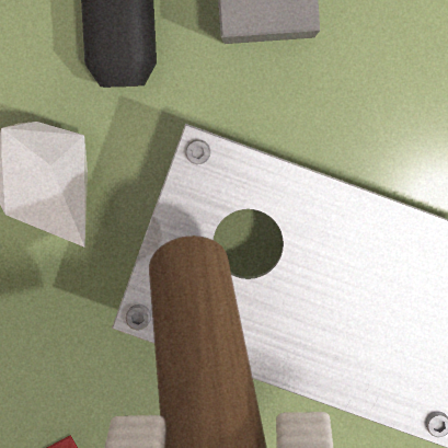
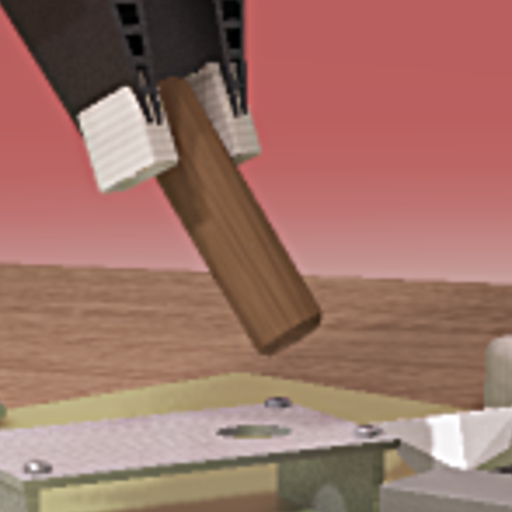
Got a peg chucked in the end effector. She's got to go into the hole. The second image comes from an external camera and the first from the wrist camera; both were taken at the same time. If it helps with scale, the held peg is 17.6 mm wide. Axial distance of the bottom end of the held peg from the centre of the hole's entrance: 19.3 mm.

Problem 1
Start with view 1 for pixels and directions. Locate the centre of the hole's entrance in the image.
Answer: [248, 244]
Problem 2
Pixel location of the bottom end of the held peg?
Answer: [187, 259]
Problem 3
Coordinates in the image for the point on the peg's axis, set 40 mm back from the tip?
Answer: [209, 413]
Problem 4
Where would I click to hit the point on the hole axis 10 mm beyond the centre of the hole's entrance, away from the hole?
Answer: [247, 252]
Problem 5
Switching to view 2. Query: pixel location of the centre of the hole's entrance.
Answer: [255, 431]
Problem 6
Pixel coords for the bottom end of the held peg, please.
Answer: [294, 340]
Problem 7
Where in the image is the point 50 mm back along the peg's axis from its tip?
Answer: [184, 152]
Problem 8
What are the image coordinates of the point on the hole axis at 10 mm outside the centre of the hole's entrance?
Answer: [254, 388]
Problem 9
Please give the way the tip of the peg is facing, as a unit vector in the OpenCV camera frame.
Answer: [0.51, 0.86, 0.04]
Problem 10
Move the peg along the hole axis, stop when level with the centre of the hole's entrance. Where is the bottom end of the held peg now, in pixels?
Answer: [294, 423]
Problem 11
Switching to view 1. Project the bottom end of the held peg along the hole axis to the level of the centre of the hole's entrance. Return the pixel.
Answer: [195, 243]
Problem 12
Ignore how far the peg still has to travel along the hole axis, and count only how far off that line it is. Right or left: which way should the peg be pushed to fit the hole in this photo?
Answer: It should be pushed to the right.
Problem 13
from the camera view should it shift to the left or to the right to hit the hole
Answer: to the right
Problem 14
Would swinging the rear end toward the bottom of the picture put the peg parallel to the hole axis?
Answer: no
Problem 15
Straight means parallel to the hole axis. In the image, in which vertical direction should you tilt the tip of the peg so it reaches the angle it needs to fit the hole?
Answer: Down
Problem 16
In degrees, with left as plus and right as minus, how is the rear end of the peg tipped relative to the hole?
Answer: -10°
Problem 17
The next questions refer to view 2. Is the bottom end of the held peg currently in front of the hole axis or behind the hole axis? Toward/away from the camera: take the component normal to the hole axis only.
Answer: behind
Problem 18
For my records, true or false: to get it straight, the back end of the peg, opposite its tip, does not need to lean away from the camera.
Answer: True
